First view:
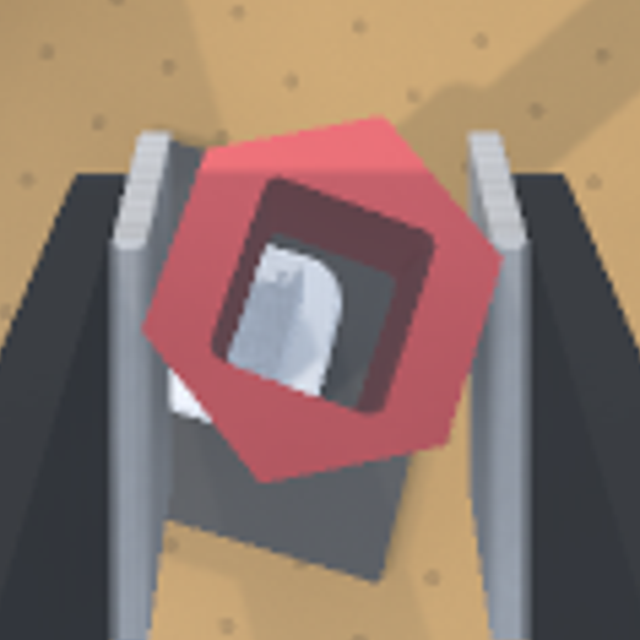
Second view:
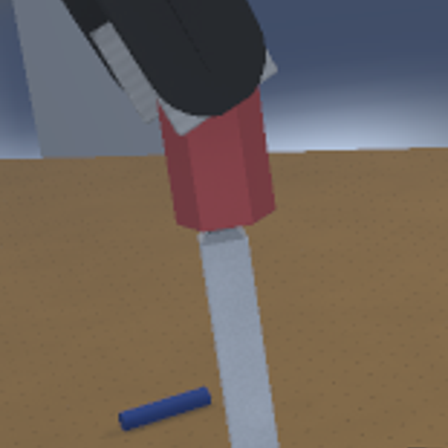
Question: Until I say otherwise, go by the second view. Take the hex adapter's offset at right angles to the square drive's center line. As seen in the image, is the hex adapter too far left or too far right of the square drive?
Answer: Too far right

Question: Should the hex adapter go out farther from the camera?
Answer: Yes
